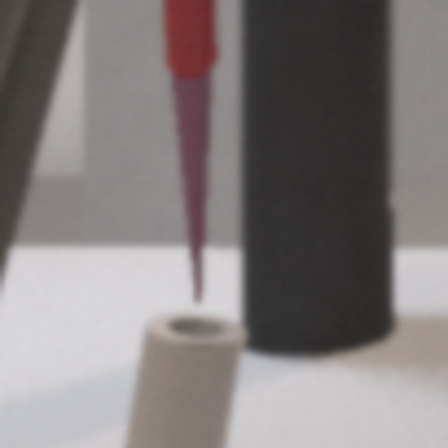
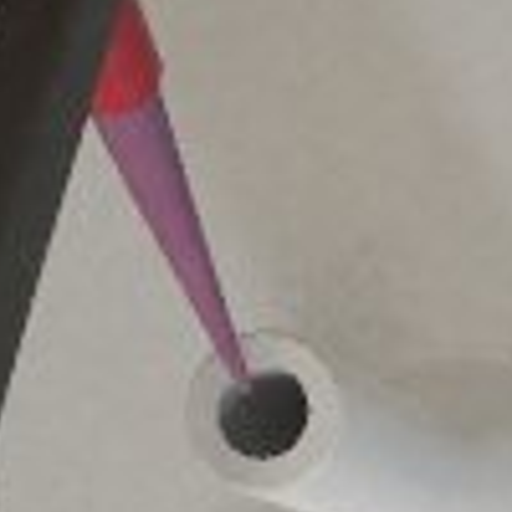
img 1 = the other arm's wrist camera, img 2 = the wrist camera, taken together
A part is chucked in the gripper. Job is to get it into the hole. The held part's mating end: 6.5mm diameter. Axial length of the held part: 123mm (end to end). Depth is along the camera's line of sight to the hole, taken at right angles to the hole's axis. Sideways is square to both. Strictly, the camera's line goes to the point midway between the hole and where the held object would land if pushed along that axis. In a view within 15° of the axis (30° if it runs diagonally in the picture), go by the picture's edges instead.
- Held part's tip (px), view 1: (198, 301)
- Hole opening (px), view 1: (195, 327)
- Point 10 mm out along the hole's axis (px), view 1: (206, 264)
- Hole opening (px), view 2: (262, 411)
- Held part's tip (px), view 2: (246, 388)
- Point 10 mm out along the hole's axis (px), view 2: (228, 395)
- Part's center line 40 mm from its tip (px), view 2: (129, 114)
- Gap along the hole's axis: 4.4 mm
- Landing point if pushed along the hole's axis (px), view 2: (261, 396)
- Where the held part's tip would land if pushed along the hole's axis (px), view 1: (193, 330)
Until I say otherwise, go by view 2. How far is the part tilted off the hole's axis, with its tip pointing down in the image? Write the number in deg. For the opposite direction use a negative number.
23
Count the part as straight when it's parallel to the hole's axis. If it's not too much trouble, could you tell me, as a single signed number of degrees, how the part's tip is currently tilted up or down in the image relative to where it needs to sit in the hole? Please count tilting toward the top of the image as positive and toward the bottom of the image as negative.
-23°
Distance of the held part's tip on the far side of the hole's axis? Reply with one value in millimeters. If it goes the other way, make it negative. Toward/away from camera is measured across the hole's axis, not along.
0.8
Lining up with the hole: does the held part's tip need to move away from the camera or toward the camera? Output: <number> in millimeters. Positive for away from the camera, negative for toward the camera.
-0.8
